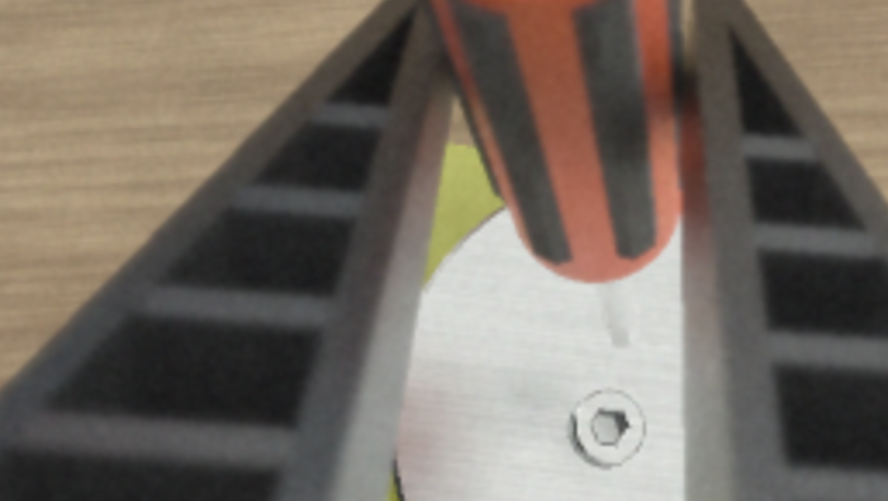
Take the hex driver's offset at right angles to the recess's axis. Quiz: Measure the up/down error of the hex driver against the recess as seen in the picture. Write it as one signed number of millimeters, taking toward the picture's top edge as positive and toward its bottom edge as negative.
+7 mm

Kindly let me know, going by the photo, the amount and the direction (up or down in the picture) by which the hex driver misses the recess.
Up, 7 mm

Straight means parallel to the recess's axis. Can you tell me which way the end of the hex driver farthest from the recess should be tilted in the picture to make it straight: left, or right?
Right

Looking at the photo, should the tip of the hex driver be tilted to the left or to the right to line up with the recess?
To the left.

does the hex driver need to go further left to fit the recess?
no

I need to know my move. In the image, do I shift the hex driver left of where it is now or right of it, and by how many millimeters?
Right of it, 3 mm

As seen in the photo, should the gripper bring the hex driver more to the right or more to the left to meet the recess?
It should bring it more to the right.

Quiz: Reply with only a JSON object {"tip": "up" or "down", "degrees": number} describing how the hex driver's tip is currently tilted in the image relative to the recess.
{"tip": "down", "degrees": 3}

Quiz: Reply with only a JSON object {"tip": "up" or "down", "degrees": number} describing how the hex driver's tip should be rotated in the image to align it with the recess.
{"tip": "up", "degrees": 3}

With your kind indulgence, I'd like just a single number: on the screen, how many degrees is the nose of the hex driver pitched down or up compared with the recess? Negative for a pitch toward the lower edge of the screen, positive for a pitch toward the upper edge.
-3°
